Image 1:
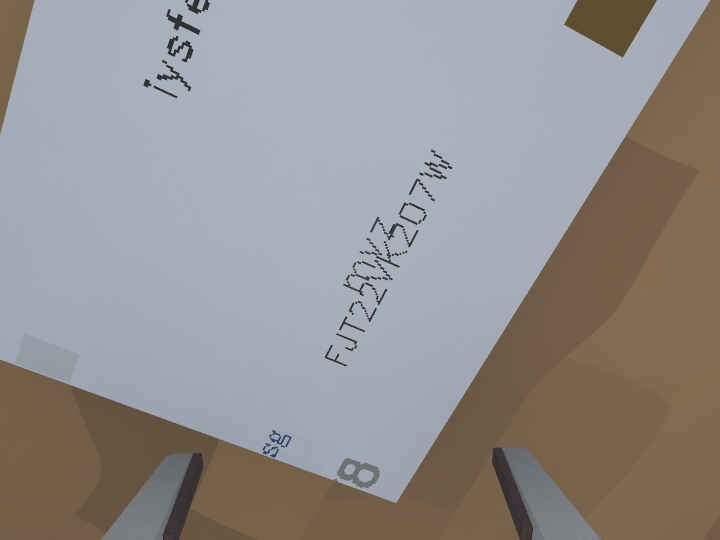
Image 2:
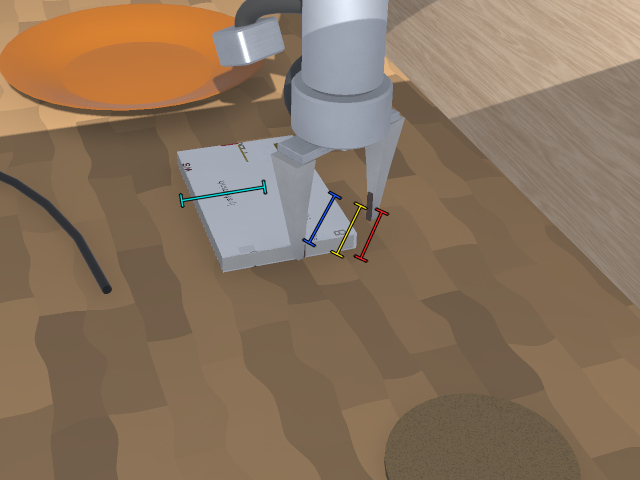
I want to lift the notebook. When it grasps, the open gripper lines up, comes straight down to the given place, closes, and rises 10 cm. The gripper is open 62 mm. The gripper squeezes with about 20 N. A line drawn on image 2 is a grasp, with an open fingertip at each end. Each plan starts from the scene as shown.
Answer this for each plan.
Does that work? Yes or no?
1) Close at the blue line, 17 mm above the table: No
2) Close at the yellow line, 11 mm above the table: No
